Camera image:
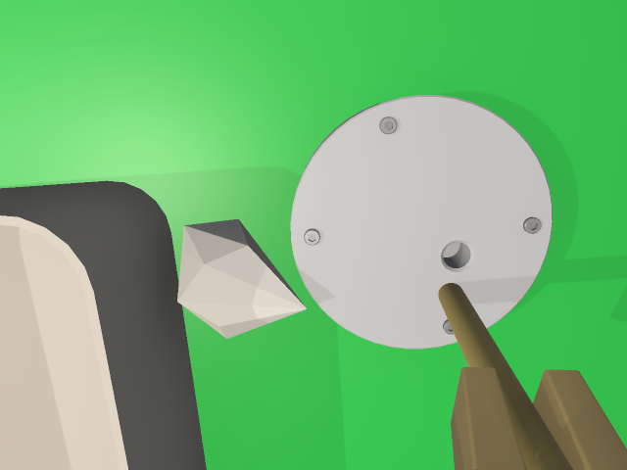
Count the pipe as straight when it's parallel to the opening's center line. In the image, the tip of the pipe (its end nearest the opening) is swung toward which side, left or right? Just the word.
right
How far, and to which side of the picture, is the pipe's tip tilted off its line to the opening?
5.4° to the right
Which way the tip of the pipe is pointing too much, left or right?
It points too much to the right.
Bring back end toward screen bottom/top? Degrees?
Toward screen bottom, 2.1°
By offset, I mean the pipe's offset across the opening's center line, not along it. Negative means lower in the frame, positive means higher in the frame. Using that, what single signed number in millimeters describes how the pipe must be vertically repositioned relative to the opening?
+15 mm
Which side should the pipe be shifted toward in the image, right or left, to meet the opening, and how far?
Right, 2 mm
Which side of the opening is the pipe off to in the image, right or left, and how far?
Left, 2 mm
